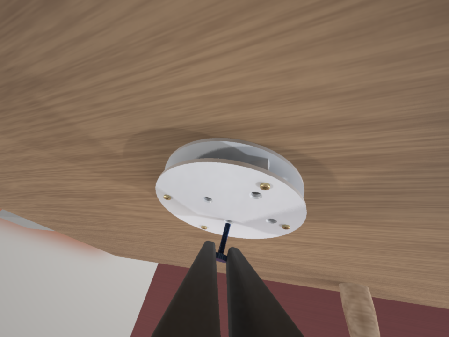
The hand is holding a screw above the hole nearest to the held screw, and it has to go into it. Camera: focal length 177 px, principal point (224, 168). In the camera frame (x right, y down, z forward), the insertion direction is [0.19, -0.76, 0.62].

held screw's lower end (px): (228, 223)
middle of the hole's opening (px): (228, 221)
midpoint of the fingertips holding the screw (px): (220, 251)
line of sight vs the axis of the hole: 68°
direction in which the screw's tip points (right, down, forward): [0.25, -0.76, 0.60]
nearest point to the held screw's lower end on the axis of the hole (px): (228, 225)
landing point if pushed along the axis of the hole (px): (228, 220)
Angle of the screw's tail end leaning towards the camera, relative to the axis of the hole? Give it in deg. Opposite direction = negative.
-1
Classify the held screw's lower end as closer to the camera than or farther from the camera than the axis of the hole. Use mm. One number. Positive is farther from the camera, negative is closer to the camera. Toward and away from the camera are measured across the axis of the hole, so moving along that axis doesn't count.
-2.3
